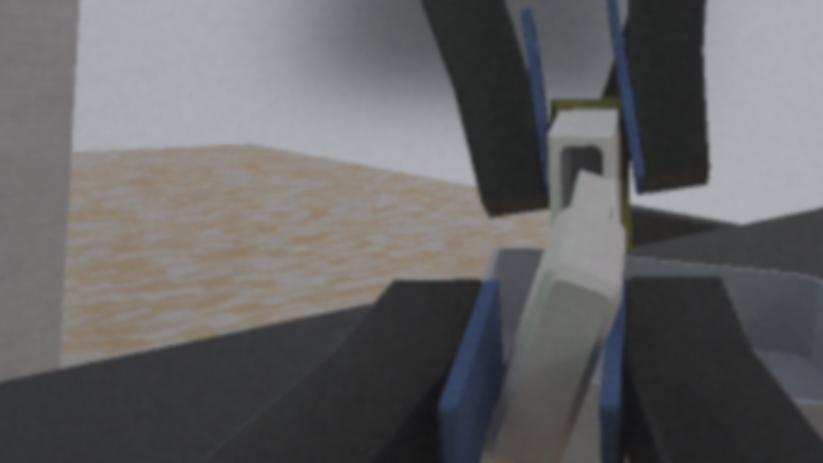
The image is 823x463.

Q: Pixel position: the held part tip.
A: (577, 231)
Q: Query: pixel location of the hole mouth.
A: (582, 211)
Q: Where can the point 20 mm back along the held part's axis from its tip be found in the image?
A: (565, 293)
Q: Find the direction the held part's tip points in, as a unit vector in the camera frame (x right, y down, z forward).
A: [0.04, -0.27, 0.96]
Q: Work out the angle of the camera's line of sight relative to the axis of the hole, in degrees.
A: 13
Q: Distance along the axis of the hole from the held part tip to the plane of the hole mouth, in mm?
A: Can't tell exactly when looking along the axis: about 7 to 25 mm. A look from the side would help.
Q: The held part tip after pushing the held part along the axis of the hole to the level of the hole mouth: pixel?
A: (585, 197)
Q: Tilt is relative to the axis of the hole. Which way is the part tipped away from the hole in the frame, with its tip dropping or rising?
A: rising
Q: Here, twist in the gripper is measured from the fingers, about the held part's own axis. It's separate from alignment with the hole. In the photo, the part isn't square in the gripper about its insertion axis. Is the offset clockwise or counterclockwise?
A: Clockwise
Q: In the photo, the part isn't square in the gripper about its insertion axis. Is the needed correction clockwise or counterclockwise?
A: Counterclockwise
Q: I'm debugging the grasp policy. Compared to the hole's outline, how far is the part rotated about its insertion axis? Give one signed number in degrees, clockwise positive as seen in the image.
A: 21°
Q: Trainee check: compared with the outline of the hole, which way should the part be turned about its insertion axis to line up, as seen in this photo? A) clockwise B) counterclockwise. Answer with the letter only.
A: B
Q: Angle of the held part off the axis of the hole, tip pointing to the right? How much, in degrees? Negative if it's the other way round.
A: 0
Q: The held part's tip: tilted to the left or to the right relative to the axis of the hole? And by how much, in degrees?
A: 0°
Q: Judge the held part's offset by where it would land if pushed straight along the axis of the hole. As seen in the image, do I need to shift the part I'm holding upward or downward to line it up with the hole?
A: downward
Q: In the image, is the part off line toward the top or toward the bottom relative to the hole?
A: Toward the top
